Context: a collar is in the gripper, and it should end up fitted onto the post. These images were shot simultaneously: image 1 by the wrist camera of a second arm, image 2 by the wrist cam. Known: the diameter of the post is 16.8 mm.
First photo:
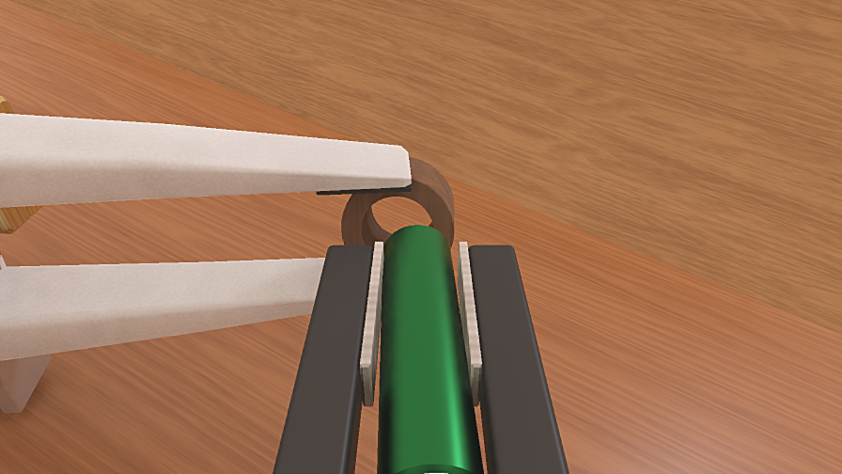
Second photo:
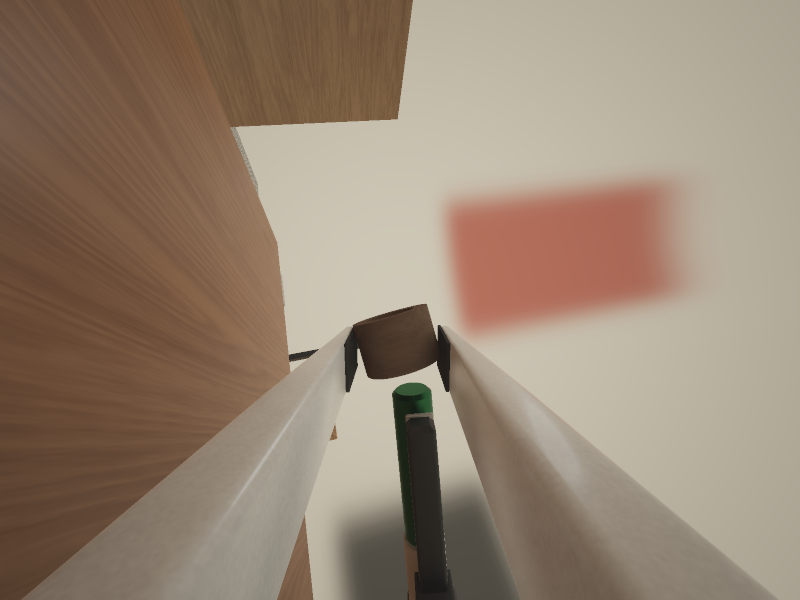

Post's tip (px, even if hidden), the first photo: (416, 250)
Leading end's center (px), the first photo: (397, 231)
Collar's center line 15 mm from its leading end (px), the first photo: (401, 212)
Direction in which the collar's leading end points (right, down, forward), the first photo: [-0.05, 0.37, -0.93]
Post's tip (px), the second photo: (411, 388)
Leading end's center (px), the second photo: (404, 364)
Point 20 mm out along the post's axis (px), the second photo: (407, 342)
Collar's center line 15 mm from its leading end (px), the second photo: (394, 329)
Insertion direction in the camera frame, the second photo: [0.09, 0.99, 0.13]
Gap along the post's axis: 1.24 cm
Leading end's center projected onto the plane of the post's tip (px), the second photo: (406, 394)
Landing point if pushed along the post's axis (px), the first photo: (397, 257)

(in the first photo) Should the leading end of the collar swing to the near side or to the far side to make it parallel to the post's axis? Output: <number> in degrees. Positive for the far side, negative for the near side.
11

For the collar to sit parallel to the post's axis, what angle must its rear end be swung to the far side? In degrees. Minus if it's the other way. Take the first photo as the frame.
-11

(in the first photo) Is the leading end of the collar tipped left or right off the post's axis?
Left

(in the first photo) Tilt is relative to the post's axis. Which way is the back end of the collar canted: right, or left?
It's canted right.

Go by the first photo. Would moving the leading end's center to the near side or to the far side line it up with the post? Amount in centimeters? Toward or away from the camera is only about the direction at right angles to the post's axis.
Near side, 0.20 cm

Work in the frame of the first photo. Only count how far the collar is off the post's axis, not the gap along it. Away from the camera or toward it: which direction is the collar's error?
Away from the camera.

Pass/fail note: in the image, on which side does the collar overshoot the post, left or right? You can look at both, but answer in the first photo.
Left

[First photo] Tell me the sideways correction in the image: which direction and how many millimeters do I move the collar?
Right, 4.8 mm
